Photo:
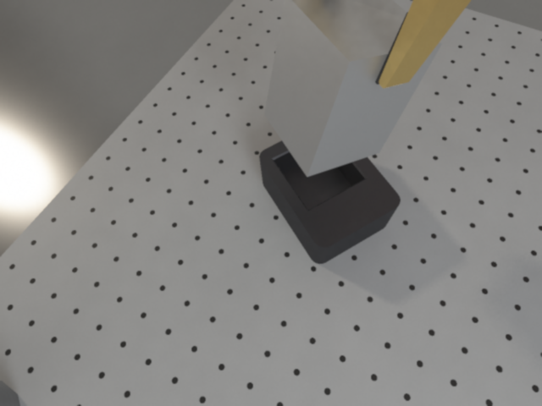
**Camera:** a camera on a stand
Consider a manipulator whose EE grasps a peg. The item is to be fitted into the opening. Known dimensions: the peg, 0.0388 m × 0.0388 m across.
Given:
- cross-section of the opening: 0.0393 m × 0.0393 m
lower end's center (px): (321, 133)
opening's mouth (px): (318, 168)
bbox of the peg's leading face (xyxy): [264, 97, 379, 176]
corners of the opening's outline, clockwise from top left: (273, 159), (327, 131), (365, 178), (308, 209)
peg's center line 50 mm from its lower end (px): (359, 29)
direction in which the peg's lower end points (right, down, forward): [-0.15, 0.57, 0.81]
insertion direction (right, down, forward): [0.04, 0.43, 0.90]
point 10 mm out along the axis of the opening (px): (319, 159)
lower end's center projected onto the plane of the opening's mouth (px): (314, 188)
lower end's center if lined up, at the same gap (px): (326, 110)
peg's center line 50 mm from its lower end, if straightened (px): (333, 42)
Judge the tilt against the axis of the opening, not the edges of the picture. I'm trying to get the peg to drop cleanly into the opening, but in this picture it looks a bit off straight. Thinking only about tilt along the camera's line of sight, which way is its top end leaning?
Away from the camera
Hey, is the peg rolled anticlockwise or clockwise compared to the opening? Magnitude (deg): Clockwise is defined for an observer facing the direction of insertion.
clockwise, 3 deg
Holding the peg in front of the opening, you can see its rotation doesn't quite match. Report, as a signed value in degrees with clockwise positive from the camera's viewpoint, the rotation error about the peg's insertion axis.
+3 degrees
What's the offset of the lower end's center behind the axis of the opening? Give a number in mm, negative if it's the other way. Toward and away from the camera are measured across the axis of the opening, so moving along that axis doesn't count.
-14
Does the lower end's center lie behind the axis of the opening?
no
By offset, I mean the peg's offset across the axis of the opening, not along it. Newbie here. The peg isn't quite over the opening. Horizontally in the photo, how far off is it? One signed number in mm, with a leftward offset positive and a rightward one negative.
+1 mm
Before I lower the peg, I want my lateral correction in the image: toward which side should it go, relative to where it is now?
The right.
